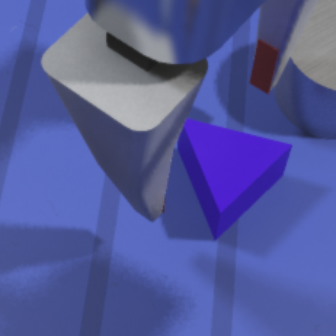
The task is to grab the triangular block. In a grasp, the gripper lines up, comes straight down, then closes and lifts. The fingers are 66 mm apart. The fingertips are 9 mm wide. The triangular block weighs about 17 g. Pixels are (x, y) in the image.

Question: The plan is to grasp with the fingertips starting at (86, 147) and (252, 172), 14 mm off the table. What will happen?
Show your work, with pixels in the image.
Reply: Way in: a finger hits the triangular block at (254, 170).
Answer: A finger hits the triangular block on the way in.
